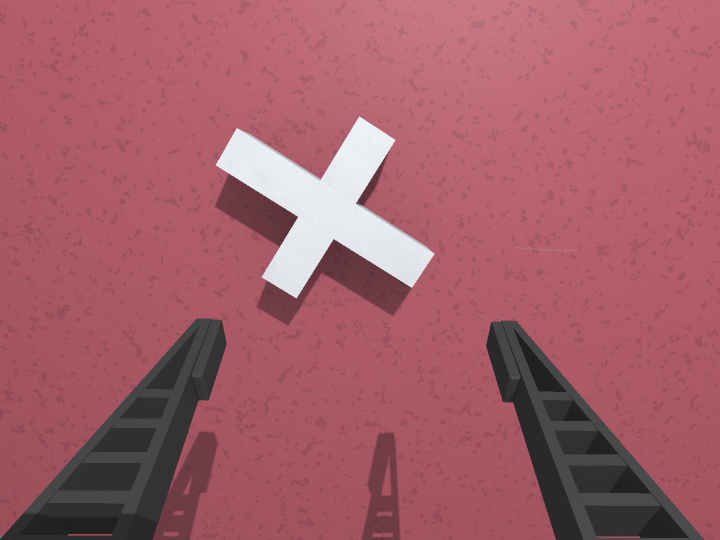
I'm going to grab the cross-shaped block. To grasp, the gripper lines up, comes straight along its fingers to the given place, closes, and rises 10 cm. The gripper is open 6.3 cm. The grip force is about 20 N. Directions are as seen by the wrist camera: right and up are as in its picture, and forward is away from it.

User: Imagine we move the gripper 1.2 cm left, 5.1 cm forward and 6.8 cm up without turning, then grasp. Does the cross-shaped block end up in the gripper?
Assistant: No.
